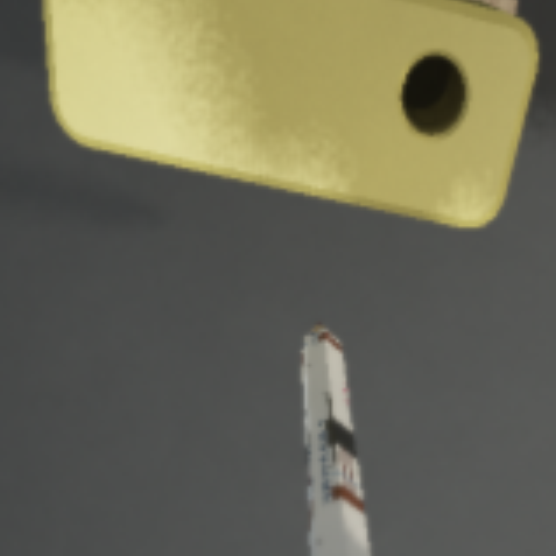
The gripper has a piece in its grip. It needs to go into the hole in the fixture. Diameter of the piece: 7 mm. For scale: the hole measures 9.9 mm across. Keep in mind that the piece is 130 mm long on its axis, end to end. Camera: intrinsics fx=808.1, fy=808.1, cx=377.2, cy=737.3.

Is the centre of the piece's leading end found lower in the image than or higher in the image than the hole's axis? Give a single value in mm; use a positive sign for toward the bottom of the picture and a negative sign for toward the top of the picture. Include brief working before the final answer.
Leading end at [319, 324], hole at [433, 96]
Gap along the axis ≈ 1.4 mm
Pushed straight in, it lands at [319, 322]
Its miss has a component of 223.1 px toward the bottom of the picture
Scale that way ≈ 6.93 px/mm
Offset = 223.1 / 6.93 = 32.2 mm
Answer: +32.2
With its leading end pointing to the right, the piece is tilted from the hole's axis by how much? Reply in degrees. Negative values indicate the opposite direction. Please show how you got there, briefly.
Leading end at [319, 324]
50 mm back along its center line: [330, 451]
If it were straight, that would be at [308, 448]
The difference has a component of 21.6 px to the right
At about 7.33 px/mm, that's 21.6 / 7.33 = 2.9 mm
Its rear end leans asin(2.9 / 50) = 3° that way, so its leading end points to the left
Answer: -3
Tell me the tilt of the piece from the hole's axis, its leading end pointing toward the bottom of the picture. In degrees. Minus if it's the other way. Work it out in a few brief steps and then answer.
Leading end at [319, 324]
50 mm back along its center line: [330, 451]
If it were straight, that would be at [308, 448]
The difference has a component of 3.4 px toward the bottom of the picture
At about 7.05 px/mm, that's 3.4 / 7.05 = 0.5 mm
Its rear end leans asin(0.5 / 50) = 1° that way, so its leading end points toward the top of the picture
Answer: -1
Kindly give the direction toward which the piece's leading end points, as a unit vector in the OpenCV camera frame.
[-0.08, -0.71, 0.70]
